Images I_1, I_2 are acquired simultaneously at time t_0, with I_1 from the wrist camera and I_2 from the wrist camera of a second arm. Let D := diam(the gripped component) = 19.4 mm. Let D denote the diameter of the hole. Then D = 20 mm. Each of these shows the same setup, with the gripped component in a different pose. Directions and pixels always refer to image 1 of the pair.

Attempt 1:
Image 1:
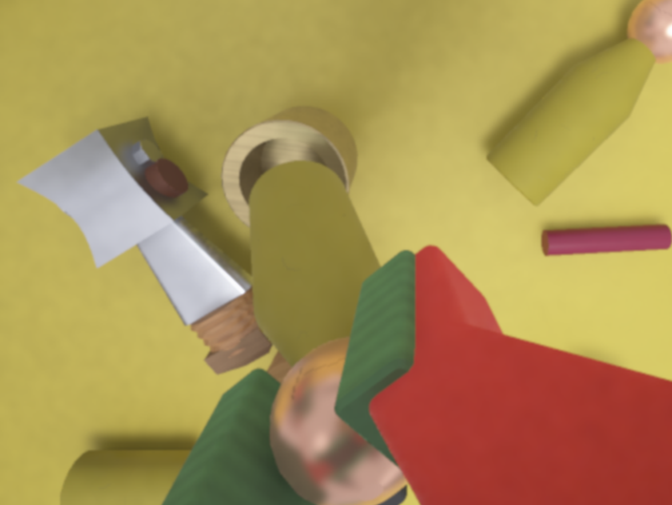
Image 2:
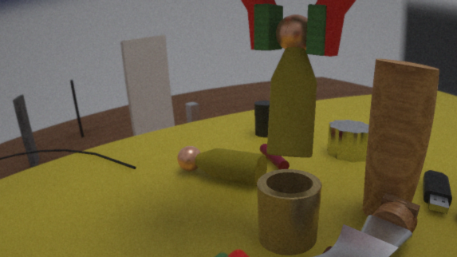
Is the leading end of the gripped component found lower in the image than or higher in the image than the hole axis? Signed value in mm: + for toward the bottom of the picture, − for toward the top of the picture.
+2
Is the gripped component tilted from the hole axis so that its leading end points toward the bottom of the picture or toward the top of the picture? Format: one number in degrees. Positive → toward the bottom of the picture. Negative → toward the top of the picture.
-10
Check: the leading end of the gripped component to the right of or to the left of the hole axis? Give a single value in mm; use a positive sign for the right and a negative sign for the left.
+5
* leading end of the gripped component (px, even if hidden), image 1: (299, 204)
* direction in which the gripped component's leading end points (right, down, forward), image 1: [-0.33, -0.46, 0.82]

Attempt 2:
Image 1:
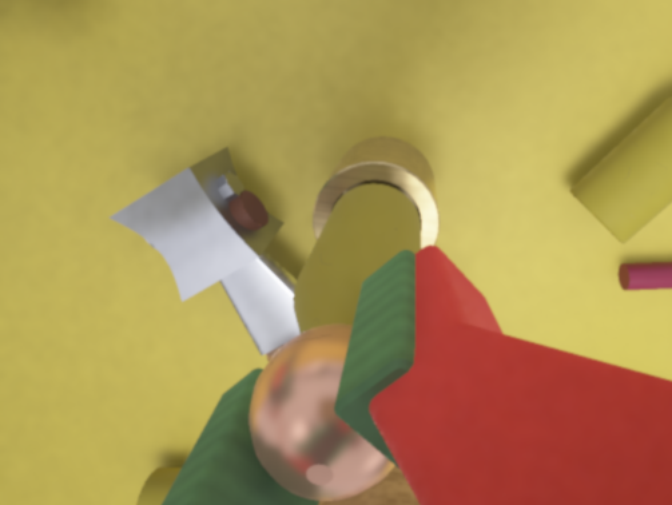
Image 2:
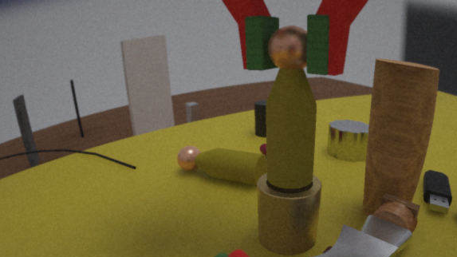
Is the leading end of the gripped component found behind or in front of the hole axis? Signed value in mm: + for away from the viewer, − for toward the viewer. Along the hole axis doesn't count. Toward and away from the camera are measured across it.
0
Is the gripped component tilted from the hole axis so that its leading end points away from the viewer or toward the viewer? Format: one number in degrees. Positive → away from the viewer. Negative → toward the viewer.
0
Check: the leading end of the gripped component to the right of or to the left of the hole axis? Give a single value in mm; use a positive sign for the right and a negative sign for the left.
0
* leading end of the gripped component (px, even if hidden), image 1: (375, 226)
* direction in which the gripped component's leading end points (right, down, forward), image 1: [-0.02, -0.34, 0.94]
